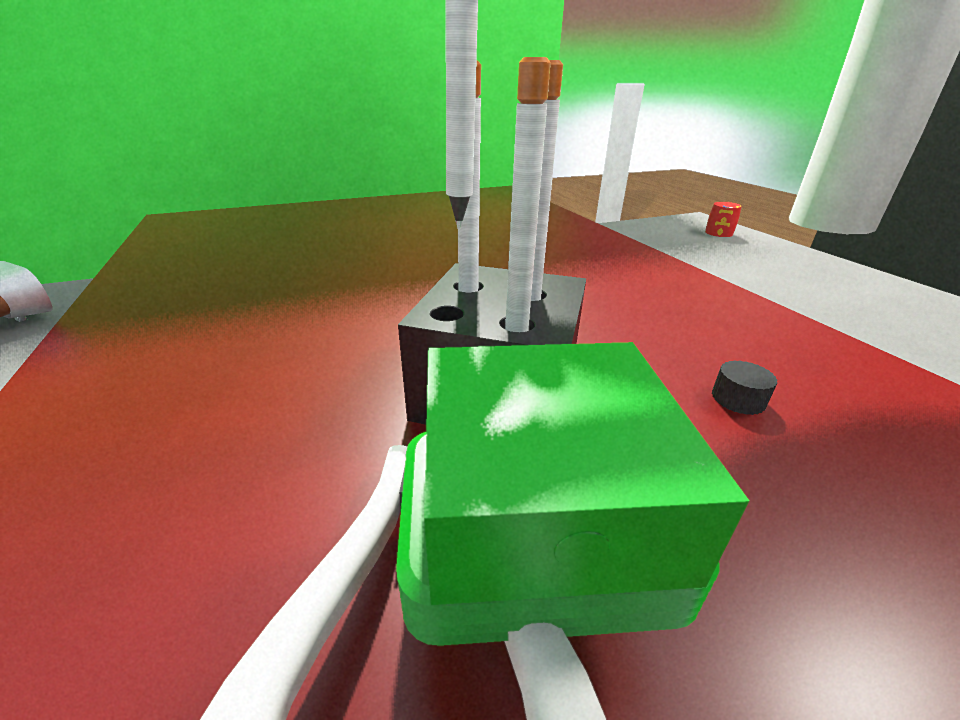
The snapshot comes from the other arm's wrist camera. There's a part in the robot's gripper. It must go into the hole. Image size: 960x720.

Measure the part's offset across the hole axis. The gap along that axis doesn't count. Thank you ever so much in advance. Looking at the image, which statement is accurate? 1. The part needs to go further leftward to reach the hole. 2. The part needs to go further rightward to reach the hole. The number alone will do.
1

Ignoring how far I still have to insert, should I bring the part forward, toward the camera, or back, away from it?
I should bring it back.

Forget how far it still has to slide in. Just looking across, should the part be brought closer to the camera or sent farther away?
farther away

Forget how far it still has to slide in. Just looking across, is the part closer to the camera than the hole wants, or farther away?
closer
